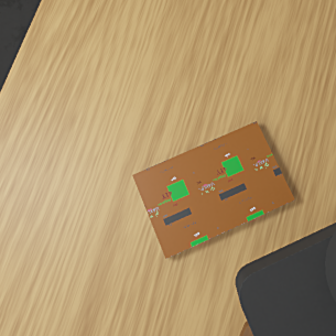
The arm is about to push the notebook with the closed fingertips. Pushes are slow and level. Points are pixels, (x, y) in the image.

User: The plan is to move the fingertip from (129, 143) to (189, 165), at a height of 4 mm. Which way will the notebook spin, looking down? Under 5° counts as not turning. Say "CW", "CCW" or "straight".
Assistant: straight
